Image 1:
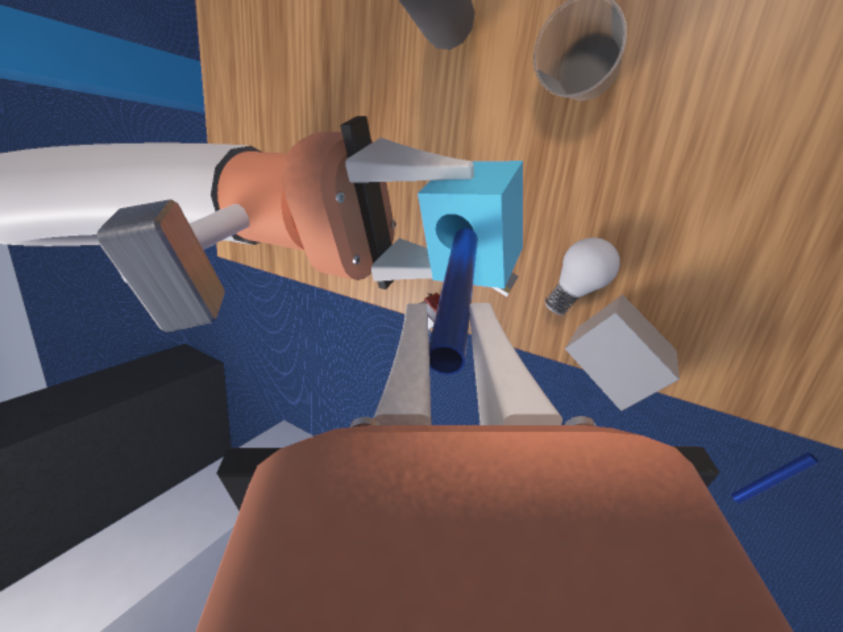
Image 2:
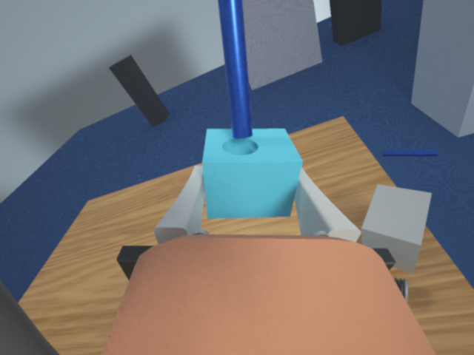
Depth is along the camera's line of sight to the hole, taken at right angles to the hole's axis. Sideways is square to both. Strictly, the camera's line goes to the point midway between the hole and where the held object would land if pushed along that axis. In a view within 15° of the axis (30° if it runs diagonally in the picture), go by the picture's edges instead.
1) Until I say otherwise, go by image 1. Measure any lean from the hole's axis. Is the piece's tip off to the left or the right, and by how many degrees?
The left, 9.2°
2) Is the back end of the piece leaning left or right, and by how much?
Right, 9.2°
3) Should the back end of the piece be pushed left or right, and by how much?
Left, 9.2°
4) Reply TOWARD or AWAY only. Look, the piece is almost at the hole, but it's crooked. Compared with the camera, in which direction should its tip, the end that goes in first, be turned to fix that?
TOWARD
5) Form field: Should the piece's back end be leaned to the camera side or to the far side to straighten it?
The back end should be leaned 14.3° to the far side.
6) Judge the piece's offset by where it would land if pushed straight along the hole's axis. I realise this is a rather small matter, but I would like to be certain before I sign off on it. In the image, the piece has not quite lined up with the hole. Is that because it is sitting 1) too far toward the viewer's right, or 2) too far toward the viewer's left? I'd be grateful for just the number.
1
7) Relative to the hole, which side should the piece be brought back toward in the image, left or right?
Left
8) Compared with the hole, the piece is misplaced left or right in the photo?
Right
